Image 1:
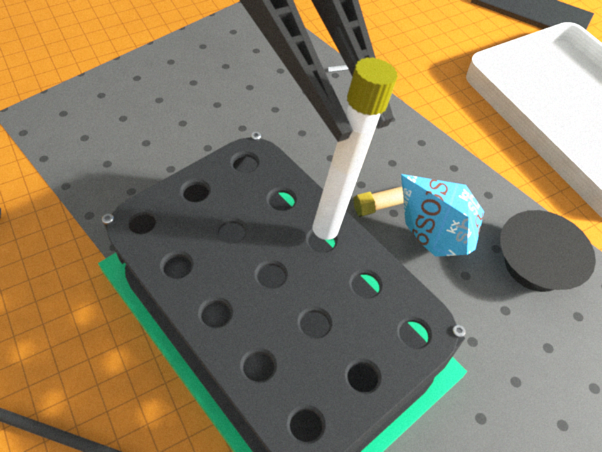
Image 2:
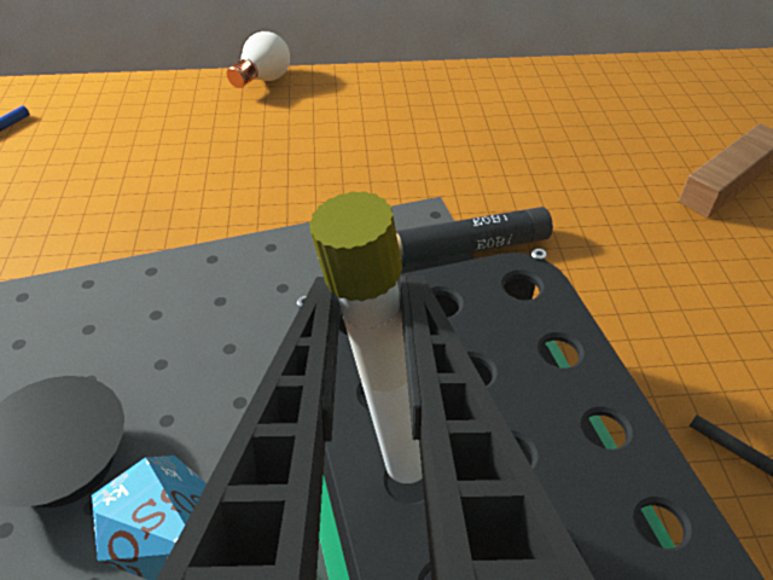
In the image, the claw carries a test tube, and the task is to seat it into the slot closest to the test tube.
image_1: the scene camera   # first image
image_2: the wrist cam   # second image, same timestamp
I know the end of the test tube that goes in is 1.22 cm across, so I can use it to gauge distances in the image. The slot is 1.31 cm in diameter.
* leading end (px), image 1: (324, 230)
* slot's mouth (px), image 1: (321, 239)
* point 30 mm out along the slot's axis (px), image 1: (326, 201)
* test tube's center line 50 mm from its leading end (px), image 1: (349, 154)
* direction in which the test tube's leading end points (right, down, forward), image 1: [-0.17, 0.62, 0.77]
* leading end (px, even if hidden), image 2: (408, 464)
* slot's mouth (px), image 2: (410, 479)
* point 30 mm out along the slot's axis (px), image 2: (414, 421)
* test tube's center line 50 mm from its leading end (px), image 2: (383, 356)
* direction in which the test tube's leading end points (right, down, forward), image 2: [0.14, 0.67, 0.73]
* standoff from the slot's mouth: 7.8 mm
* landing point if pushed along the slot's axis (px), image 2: (407, 478)
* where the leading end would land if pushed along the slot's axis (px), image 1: (323, 239)
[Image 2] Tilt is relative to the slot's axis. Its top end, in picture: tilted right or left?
left
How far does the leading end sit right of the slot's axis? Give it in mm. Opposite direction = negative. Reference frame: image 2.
-0.8
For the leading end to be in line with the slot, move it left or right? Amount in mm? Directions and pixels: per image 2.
right, 0.8 mm
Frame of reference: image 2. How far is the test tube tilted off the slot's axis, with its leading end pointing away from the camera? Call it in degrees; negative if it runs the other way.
1.5
